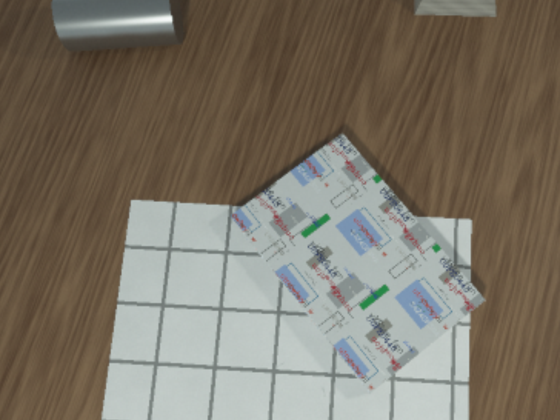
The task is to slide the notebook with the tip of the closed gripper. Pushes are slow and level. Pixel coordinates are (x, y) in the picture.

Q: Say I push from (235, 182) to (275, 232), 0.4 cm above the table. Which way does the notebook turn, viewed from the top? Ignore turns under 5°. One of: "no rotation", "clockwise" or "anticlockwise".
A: anticlockwise

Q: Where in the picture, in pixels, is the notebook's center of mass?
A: (355, 259)
